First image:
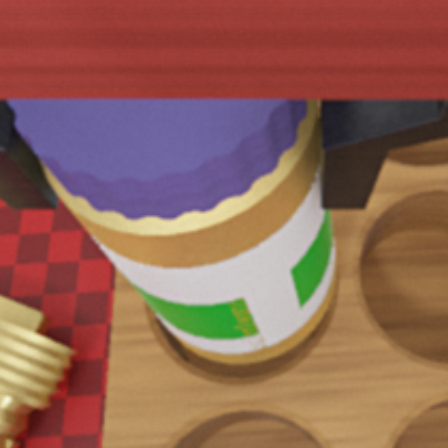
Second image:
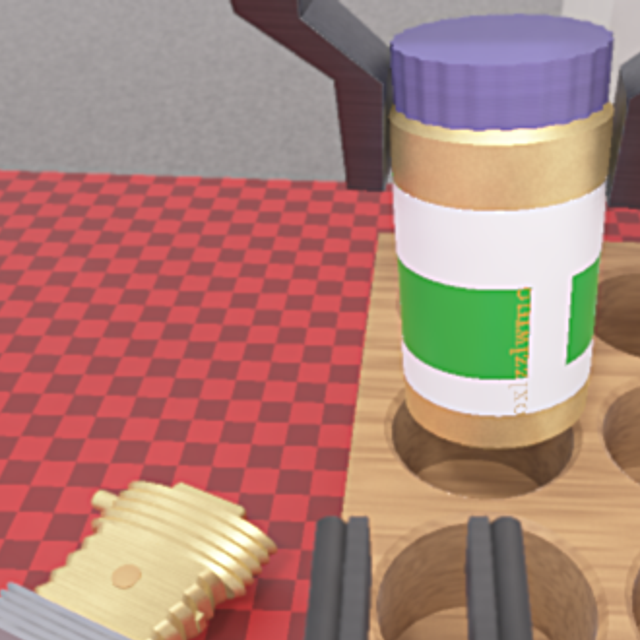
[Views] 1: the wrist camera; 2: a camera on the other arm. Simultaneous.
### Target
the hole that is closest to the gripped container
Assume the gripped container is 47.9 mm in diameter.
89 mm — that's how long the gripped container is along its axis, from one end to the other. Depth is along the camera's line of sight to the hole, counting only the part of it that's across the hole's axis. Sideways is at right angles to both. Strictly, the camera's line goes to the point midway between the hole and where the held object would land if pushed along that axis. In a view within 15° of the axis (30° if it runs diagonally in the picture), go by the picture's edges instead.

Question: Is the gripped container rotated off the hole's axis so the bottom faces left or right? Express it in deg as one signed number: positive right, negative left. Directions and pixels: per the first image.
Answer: +2
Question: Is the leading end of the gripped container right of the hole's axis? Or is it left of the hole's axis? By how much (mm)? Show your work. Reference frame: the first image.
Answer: Bottom at (247, 274), hole at (241, 282)
Gap along the axis ≈ 10.7 mm
Pushed straight in, it lands at (250, 284)
Its miss has a component of 7.4 px right
Scale that way ≈ 3.59 px/mm
Offset = 7.4 / 3.59 = 2.1 mm
Answer: 2.1 mm right
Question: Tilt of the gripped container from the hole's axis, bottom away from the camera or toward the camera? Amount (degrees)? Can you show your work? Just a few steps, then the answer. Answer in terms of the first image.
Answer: If it were straight, the gripped container would be seen about 16° from end-on
It's seen about 24° from end-on
Its tail end leans 24 - 16 = 8° away from the camera, so its bottom points toward the camera
Answer: 8° toward
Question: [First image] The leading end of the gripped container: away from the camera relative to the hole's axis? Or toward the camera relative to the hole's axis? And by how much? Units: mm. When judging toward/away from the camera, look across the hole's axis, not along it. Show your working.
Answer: The first image: bottom at (247, 274), hole at (241, 282)
The second image: bottom at (495, 399), hole at (483, 426)
Let g be the gap along the axis, d the offset away from the first image's camera, and s the offset to the right in the first image
s ≈ 2.1 mm
In the first image it looks 1.4 mm out along the axis: 0.27 g + 0.96 d - 0.02 s = 1.4
In the second image it looks 7.5 mm out along the axis: 0.74 g + 0.62 d + 0.26 s = 7.5
Solving: g = 10.6 mm, d = -1.5 mm
Answer: 1.5 mm toward
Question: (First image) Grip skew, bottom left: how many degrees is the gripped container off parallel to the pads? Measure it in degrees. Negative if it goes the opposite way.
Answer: -4
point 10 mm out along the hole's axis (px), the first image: (238, 272)
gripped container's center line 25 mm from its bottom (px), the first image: (230, 233)
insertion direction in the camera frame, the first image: [0.00, 0.45, 0.89]
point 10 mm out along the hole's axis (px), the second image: (485, 399)
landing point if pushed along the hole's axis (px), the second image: (492, 428)
